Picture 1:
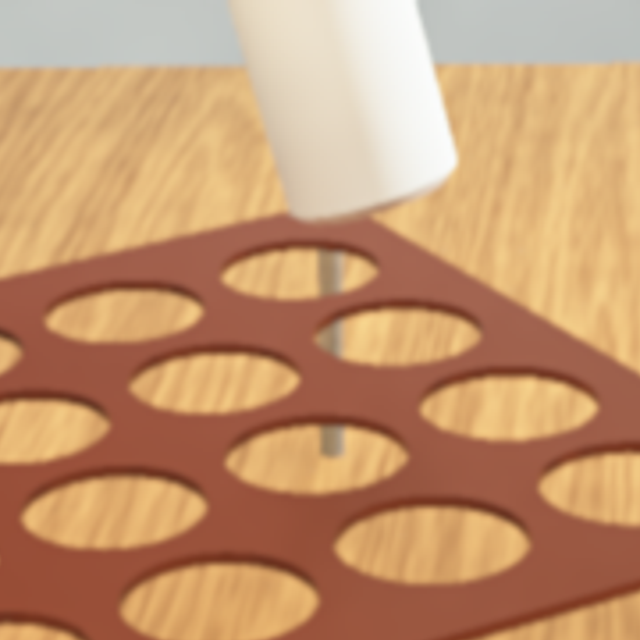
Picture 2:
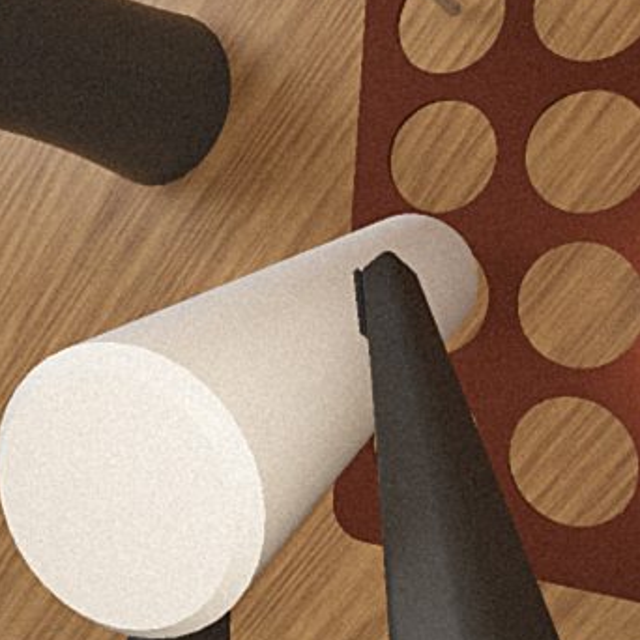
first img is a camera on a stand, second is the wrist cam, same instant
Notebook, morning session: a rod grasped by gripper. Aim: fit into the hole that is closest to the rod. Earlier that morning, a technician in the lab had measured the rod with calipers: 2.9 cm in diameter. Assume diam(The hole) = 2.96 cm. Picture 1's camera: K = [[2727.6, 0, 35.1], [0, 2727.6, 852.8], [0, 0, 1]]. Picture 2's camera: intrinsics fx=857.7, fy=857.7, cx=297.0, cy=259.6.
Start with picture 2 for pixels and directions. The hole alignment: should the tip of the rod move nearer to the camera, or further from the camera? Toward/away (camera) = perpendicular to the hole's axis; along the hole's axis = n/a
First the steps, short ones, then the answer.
Picture 2: tip at [414, 277], hole at [431, 296]
Picture 1: tip at [375, 196], hole at [397, 330]
Let g be the gap along the axis, d the offset away from picture 2's camera, and s the offset downward in picture 2
s ≈ -3.8 mm
In picture 2 it looks 4.4 mm out along the axis: 0.37 g + 0.93 d + 0.02 s = 4.4
In picture 1 it looks 22.5 mm out along the axis: 0.92 g + 0.16 d + 0.35 s = 22.5
Solving: g = 26.9 mm, d = -5.9 mm
Answer: Further
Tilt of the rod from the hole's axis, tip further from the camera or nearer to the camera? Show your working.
Tip at [414, 277]
50 mm back along its center line: [347, 326]
If it were straight, that would be at [302, 258]
The difference has a component of 49.1 px nearer to the camera
At about 5.1 px/mm, that's 49.1 / 5.1 = 9.6 mm
Its rear end leans asin(9.6 / 50) = 11° that way, so its tip points further from the camera
Answer: Further
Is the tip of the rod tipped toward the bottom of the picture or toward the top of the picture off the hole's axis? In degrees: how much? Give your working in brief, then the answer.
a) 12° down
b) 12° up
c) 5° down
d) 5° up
Tip at [414, 277]
50 mm back along its center line: [347, 326]
If it were straight, that would be at [302, 258]
The difference has a component of 60.5 px toward the bottom of the picture
At about 5.81 px/mm, that's 60.5 / 5.81 = 10.4 mm
Its rear end leans asin(10.4 / 50) = 12° that way, so its tip points toward the top of the picture
Answer: b
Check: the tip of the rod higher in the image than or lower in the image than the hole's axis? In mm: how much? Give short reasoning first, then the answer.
Tip at [414, 277], hole at [431, 296]
Gap along the axis ≈ 26.8 mm
Pushed straight in, it lands at [455, 284]
Its miss has a component of 14.9 px toward the top of the picture
Scale that way ≈ 3.96 px/mm
Offset = 14.9 / 3.96 = 3.8 mm
Answer: Higher, 3.8 mm
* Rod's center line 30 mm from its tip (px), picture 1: [326, 23]
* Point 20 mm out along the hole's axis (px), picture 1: [397, 221]
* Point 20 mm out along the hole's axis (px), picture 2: [400, 292]
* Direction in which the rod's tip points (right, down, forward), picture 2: [0.35, -0.15, 0.92]
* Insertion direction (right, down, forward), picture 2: [0.51, 0.08, 0.86]
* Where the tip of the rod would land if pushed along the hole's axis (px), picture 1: [375, 344]
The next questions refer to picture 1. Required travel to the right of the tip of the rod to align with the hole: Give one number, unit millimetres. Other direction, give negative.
3.8
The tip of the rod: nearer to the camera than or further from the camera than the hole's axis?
Nearer
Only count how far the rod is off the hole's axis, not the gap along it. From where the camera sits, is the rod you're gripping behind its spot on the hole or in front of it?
In front
